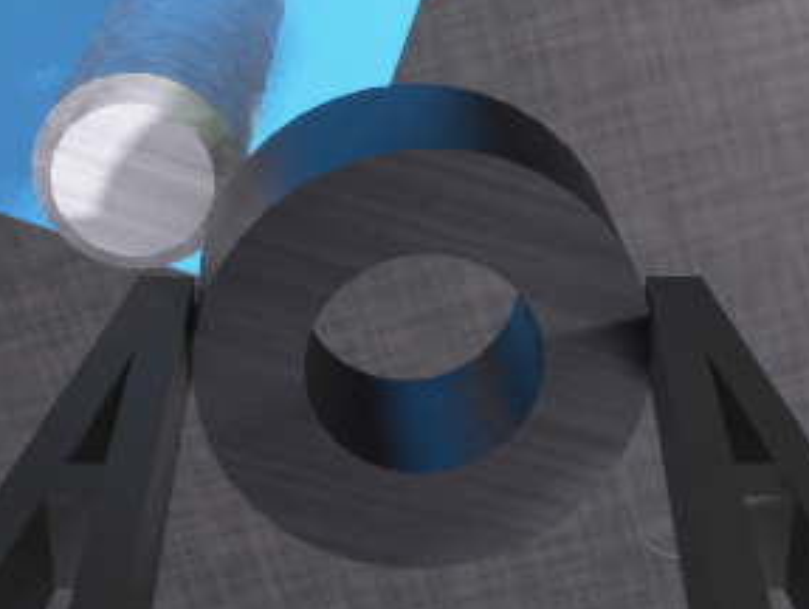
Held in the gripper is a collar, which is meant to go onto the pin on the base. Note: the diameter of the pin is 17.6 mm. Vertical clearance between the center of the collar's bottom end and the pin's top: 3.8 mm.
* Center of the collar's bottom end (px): (409,281)
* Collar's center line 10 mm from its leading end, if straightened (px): (409,334)
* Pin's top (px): (132,180)

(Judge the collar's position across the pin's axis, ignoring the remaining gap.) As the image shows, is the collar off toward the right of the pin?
Yes

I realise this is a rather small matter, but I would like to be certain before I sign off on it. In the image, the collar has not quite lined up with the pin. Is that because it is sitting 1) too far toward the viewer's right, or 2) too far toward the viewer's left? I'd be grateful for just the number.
1
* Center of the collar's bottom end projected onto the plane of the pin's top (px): (410,262)

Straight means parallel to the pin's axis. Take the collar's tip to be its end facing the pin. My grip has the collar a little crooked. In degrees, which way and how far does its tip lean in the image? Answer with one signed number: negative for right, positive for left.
4.5°

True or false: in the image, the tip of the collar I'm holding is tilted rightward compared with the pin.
False
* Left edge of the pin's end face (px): (51,165)
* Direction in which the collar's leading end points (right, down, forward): [-0.08, -0.29, 0.95]
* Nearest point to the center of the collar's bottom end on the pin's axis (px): (125,198)

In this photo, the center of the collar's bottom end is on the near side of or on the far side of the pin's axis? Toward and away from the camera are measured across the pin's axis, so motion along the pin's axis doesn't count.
Far side

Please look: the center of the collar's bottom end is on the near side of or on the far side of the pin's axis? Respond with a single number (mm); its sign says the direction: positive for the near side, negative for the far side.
-2.5
